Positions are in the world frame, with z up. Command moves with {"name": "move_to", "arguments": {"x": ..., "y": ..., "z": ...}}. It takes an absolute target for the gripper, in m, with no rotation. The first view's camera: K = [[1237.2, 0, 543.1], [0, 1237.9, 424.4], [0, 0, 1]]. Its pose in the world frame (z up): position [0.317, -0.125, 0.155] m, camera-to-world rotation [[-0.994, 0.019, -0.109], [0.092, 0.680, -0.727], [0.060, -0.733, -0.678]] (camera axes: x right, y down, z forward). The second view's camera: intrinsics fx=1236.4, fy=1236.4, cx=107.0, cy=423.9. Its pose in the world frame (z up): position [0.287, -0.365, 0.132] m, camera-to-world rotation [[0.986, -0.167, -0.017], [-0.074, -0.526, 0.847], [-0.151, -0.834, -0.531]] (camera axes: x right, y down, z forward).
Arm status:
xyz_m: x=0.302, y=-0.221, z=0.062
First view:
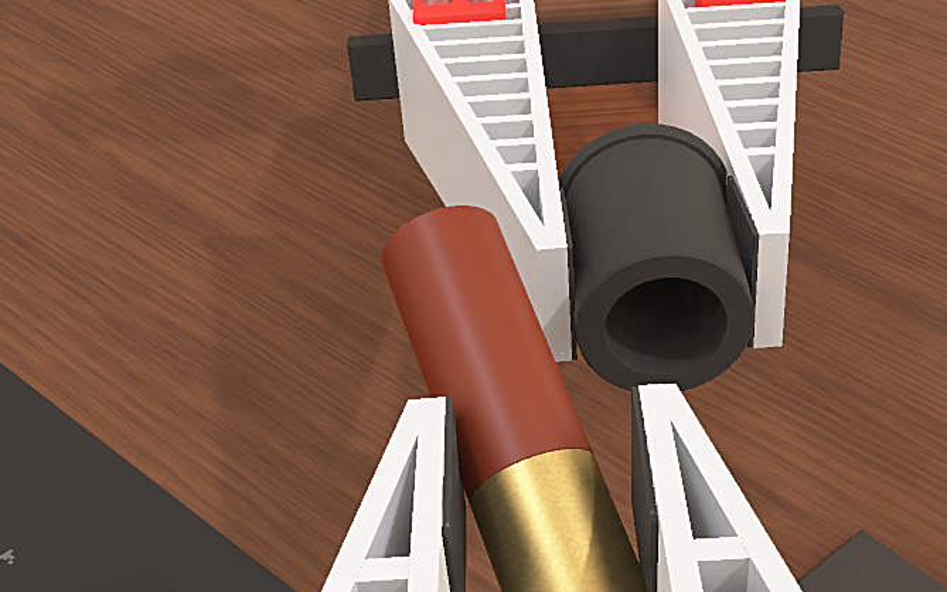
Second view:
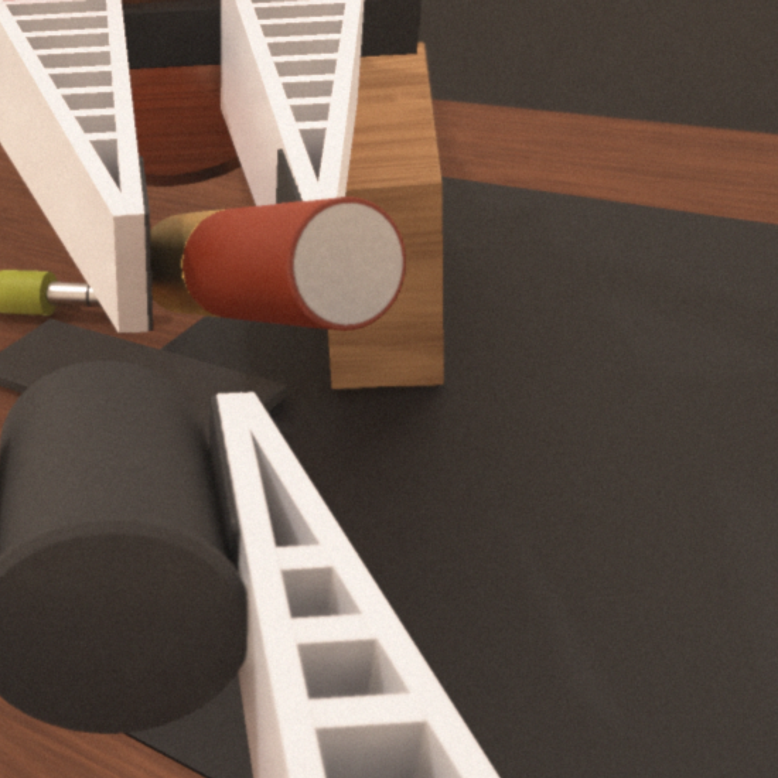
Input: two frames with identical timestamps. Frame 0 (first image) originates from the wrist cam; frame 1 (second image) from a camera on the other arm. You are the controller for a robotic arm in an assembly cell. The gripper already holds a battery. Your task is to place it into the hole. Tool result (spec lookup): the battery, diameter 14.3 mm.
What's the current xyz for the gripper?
x=0.302, y=-0.221, z=0.062
